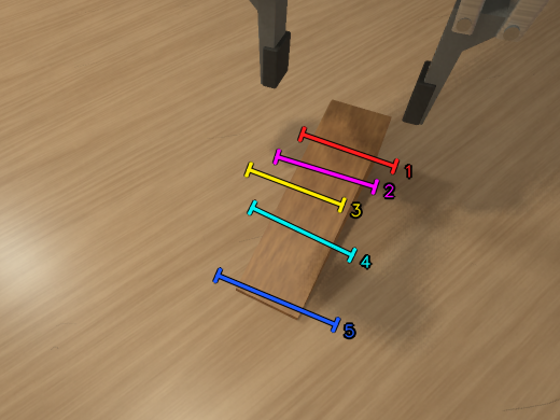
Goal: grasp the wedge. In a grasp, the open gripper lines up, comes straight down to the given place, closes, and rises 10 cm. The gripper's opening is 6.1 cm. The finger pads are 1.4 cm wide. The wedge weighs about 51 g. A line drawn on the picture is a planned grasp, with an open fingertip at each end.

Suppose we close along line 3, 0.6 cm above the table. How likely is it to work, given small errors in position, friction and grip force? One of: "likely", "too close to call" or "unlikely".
unlikely
